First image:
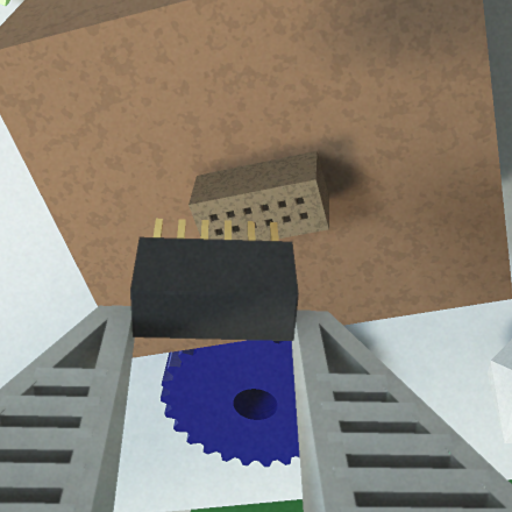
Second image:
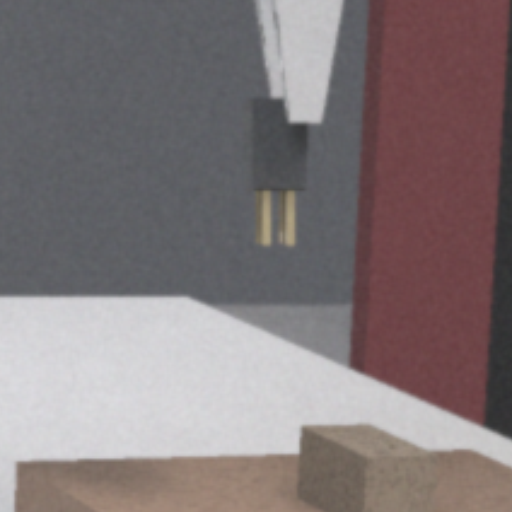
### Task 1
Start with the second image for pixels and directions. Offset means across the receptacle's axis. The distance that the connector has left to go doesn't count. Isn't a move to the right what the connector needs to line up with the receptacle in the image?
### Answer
Yes
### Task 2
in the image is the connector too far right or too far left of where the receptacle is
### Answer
too far left
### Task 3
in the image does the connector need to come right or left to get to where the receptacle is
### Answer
right
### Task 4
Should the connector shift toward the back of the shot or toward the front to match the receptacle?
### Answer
Toward the back
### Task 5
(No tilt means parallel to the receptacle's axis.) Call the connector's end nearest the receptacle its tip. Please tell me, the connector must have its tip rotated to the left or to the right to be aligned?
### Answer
To the left.
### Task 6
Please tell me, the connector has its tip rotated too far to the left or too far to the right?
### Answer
Too far to the right.
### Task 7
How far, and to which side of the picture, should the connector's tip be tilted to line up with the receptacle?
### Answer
3° to the left
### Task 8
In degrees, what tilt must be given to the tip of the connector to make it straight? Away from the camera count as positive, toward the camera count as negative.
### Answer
+6°
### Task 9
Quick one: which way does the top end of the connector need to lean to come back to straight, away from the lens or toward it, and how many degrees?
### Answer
Toward the lens, 6°
